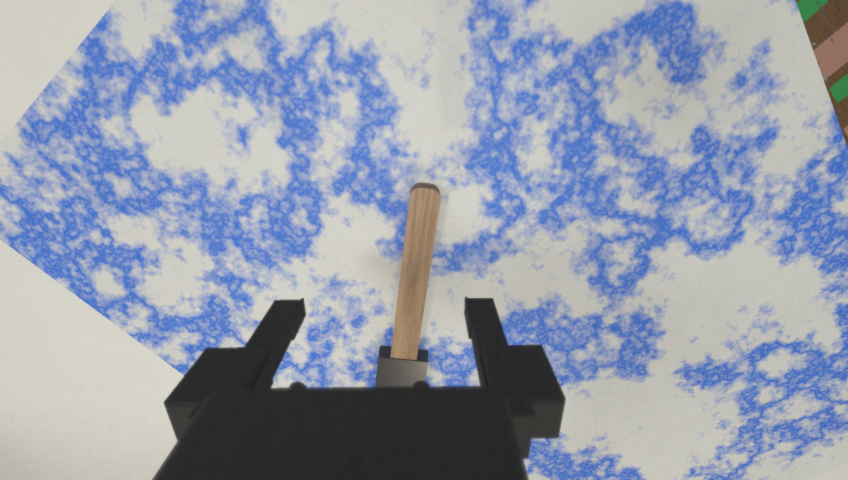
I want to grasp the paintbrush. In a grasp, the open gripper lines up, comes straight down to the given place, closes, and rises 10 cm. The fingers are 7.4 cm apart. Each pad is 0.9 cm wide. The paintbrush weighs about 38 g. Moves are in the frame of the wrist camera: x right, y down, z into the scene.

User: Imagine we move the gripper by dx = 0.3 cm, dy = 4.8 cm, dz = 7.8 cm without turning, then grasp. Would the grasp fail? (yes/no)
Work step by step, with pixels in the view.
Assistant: Open fingertips: [345, 358] and [456, 357]
Their height above the table: 1.9 cm
Way in: clear.
Between the pads: nothing. They close 0.7 cm short of it.
Answer: yes

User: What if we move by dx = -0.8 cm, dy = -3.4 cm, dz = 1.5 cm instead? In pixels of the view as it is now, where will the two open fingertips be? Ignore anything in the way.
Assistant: [297, 233] and [444, 231]

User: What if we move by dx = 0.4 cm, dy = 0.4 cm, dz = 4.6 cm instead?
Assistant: [336, 300] and [463, 299]

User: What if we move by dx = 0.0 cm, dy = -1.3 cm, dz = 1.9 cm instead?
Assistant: [316, 274] and [460, 273]
